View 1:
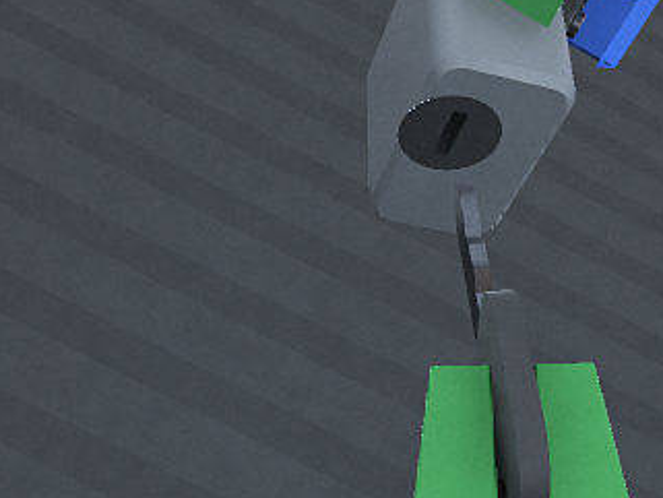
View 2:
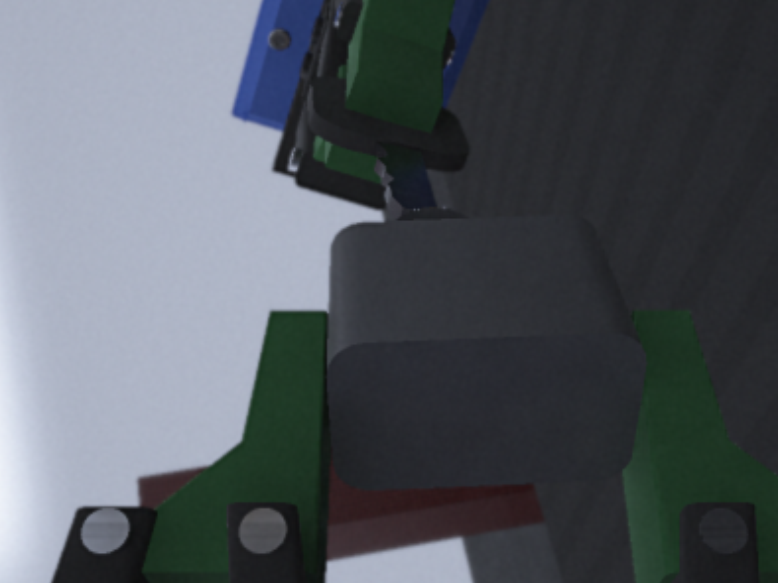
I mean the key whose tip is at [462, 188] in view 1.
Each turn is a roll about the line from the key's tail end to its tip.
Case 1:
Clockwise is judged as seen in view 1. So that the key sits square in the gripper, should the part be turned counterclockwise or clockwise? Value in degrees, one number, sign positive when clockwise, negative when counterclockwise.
-2
